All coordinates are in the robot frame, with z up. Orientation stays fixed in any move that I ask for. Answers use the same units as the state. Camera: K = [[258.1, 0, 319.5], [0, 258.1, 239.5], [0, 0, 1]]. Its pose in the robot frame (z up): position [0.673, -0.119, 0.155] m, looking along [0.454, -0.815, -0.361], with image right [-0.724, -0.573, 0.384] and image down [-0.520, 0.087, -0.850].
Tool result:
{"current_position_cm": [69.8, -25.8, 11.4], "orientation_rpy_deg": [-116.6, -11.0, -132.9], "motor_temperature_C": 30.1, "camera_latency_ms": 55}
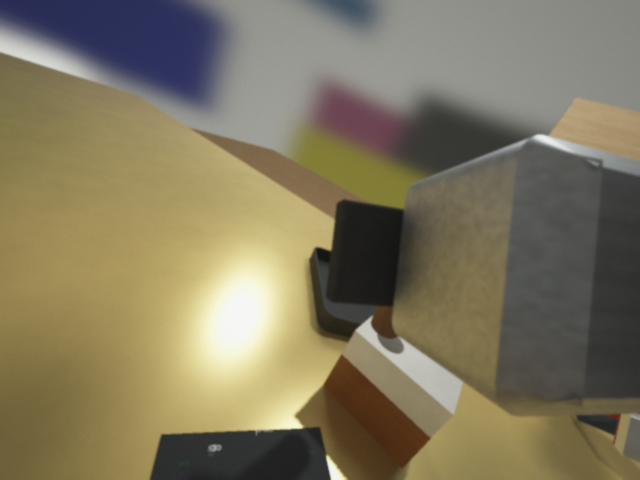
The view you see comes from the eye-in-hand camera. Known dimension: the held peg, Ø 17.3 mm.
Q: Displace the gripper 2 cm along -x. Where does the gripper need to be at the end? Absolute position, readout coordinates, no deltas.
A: [67.8, -25.8, 11.4]
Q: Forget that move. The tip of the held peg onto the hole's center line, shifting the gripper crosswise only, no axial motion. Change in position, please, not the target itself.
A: [-0.6, -1.6, 0.1]
